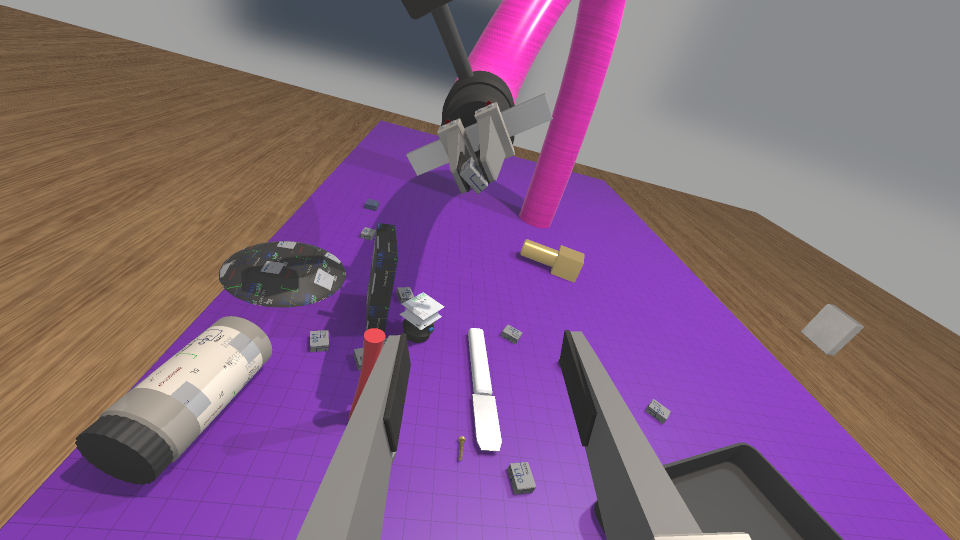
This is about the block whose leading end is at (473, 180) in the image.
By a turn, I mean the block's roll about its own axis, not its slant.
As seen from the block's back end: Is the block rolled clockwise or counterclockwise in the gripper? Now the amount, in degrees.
clockwise, 17.9°
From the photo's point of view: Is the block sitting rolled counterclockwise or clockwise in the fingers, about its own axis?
counterclockwise
